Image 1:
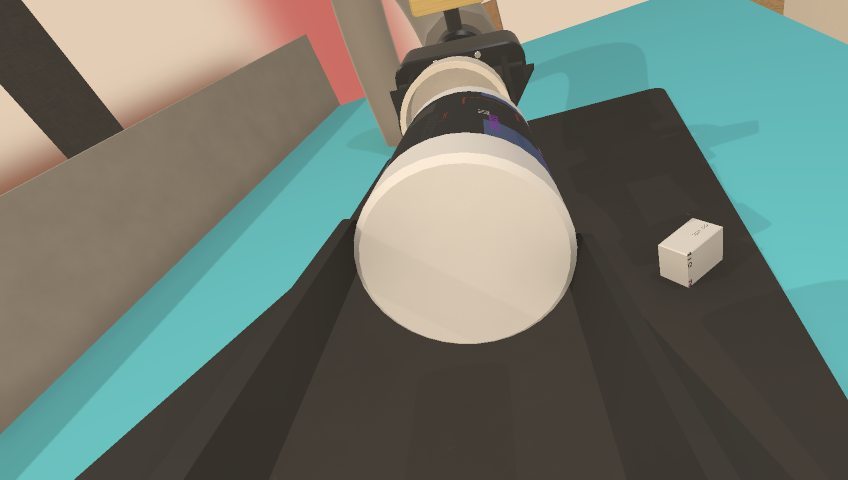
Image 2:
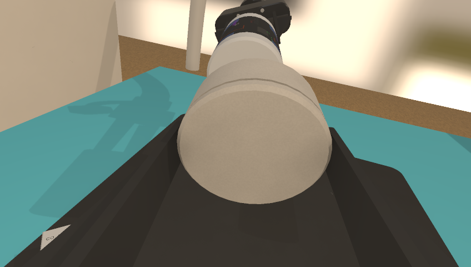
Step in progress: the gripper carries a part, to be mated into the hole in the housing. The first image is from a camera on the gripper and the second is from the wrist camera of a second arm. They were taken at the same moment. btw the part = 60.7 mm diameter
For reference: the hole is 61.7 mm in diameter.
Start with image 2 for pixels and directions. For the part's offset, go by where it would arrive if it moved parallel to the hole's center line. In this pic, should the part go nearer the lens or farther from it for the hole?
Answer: Nearer
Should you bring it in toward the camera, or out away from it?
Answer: In toward the camera
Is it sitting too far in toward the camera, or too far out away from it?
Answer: Too far out away from it
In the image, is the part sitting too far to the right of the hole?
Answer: No
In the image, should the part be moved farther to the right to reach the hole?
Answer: Yes
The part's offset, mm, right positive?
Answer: -8.2 mm
